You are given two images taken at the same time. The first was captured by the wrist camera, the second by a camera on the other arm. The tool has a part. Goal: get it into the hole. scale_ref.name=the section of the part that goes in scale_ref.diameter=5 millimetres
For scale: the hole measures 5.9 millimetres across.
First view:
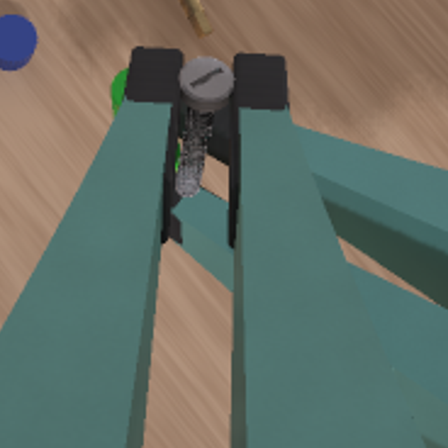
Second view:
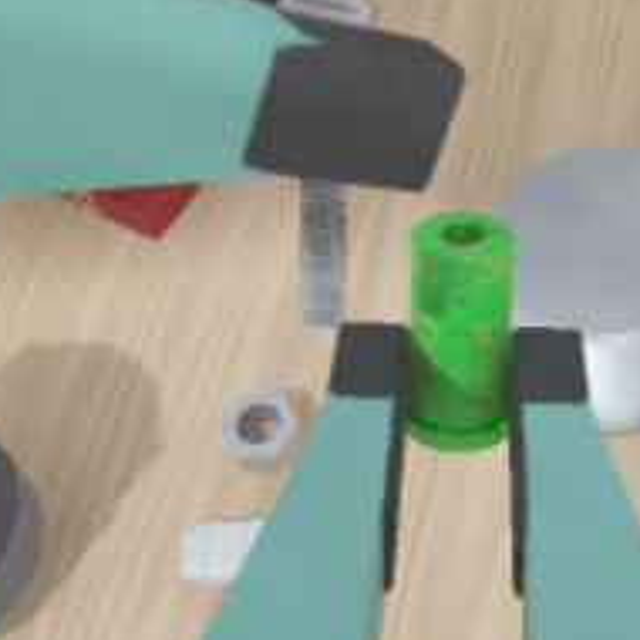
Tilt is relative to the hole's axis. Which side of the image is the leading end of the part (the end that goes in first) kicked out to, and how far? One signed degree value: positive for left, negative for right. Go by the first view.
6°
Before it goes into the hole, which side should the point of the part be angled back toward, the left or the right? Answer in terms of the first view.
It should be angled back toward the right.
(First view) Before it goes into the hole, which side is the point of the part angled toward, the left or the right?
It's angled toward the left.
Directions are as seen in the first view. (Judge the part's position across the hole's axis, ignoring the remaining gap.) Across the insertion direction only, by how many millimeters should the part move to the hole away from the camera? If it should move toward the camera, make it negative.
+25.8 mm
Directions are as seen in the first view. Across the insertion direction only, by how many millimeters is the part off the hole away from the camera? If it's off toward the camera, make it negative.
-25.8 mm
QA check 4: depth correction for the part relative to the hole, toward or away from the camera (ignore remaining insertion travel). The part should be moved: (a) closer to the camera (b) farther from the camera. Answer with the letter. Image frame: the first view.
b
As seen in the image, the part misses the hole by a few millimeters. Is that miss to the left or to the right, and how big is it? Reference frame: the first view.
To the right, 8.4 mm
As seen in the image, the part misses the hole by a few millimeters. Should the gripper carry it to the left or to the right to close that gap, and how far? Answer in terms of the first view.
To the left, 8.4 mm
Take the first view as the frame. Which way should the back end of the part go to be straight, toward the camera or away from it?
Away from the camera, by 2°.
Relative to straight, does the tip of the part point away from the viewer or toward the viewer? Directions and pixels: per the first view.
away
